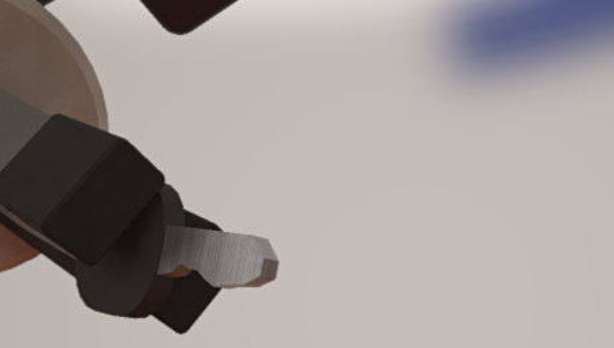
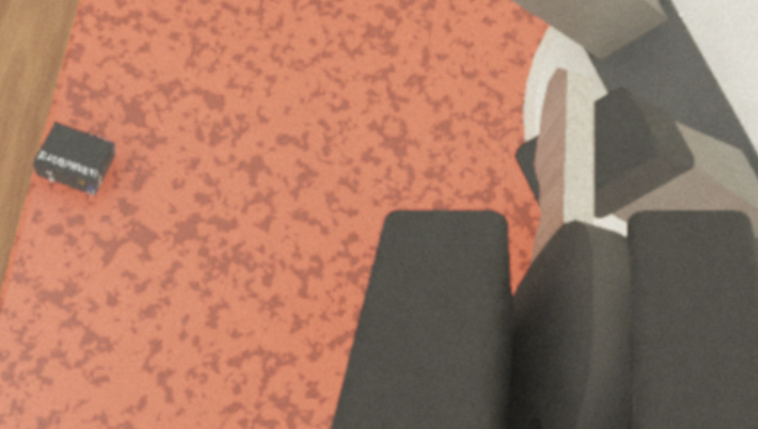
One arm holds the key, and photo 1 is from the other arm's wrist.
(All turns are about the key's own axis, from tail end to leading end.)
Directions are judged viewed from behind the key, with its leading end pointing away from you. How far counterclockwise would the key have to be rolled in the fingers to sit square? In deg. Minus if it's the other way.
25
